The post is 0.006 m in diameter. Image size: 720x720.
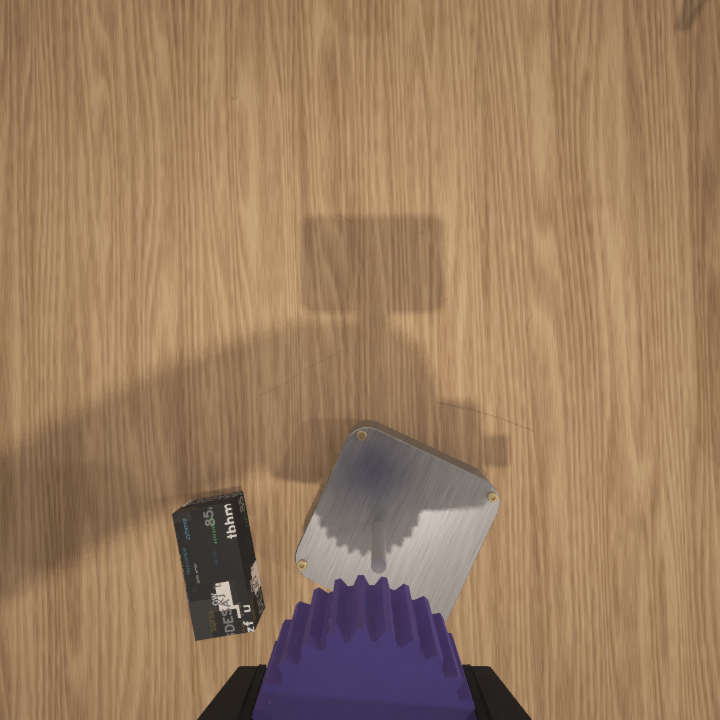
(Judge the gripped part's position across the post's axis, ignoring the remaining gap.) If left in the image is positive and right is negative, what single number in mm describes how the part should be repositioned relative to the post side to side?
-4 mm

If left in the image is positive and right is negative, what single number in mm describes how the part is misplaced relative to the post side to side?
+4 mm

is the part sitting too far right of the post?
no

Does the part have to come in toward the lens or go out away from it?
in

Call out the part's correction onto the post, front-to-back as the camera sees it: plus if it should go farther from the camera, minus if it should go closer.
-2 mm

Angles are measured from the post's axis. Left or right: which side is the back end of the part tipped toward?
Right
